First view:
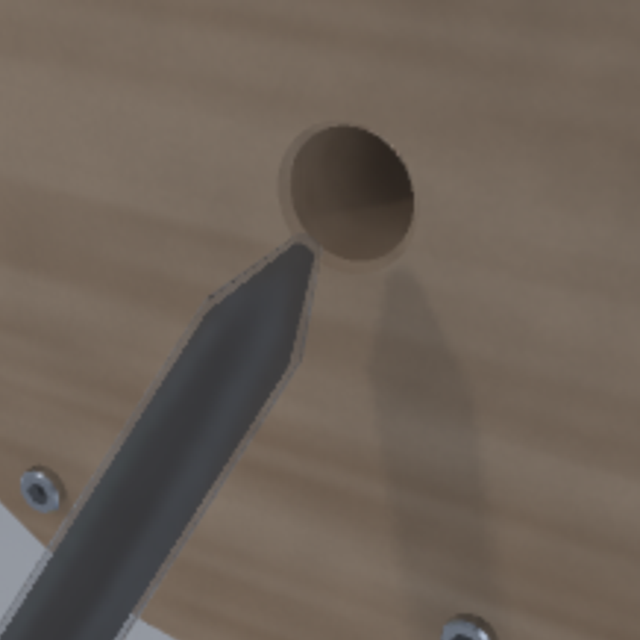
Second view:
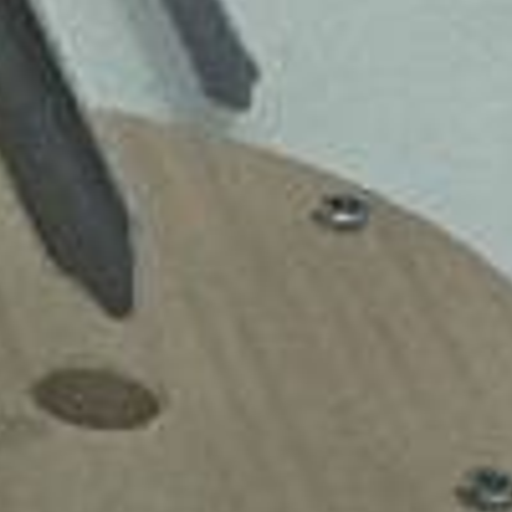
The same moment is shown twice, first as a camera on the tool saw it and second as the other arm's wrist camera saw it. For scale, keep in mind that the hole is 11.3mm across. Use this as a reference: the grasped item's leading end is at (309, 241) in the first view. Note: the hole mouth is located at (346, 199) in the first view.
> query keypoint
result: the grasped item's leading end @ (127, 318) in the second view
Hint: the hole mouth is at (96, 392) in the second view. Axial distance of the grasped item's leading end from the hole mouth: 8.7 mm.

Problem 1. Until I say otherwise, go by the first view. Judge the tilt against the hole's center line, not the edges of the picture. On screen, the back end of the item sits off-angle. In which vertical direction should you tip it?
Up
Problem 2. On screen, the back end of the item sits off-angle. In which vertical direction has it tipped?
Down
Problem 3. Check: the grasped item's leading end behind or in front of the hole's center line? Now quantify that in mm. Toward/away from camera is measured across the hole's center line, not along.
In front, 2 mm
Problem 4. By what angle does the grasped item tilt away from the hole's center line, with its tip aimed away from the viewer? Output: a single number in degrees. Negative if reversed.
-28
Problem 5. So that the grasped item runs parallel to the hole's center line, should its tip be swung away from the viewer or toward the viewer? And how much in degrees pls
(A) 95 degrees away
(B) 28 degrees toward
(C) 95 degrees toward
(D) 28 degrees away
D
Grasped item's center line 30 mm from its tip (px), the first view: (102, 567)
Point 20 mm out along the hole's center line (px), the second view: (136, 194)
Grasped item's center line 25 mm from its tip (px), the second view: (14, 80)
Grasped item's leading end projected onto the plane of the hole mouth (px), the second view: (110, 402)
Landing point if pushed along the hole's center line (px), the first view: (364, 192)
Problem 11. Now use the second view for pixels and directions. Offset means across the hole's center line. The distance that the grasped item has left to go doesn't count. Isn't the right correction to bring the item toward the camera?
No
